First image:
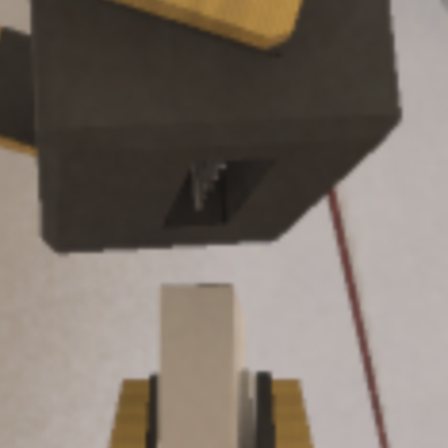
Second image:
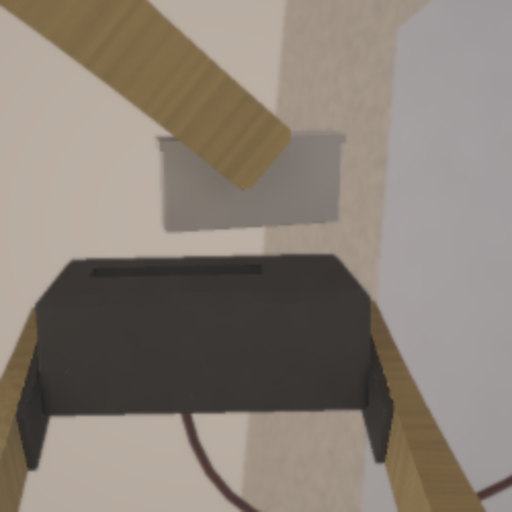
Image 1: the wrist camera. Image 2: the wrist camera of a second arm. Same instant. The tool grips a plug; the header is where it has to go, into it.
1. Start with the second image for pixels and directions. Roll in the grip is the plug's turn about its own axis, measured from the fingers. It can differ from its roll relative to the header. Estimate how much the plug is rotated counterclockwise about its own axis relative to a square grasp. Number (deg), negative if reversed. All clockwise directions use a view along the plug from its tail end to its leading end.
3
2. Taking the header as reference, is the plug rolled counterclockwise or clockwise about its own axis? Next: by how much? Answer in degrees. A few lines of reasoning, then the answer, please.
Across its leading end, its midline runs from (163, 228) to (333, 217)
Matched to the header, that would run from (162, 224) to (337, 221)
So it's rolled about 10° counterclockwise
So: Counterclockwise, 10°
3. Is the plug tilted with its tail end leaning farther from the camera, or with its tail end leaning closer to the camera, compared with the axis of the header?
Closer
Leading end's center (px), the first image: (206, 302)
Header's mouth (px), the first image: (212, 197)
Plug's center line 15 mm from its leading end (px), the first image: (207, 422)
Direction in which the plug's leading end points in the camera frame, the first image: [-0.01, -0.98, 0.17]
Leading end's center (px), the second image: (250, 223)
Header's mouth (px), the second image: (177, 270)
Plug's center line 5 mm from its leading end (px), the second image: (250, 201)
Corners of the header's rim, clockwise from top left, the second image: (93, 267), (263, 264), (266, 273), (87, 277)
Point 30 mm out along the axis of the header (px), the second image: (174, 137)
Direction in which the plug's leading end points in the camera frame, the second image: [0.02, 0.97, 0.25]
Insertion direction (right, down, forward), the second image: [0.02, 0.98, 0.18]
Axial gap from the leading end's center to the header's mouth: 10.5 mm
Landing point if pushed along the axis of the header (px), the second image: (250, 268)
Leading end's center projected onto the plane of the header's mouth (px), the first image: (200, 221)
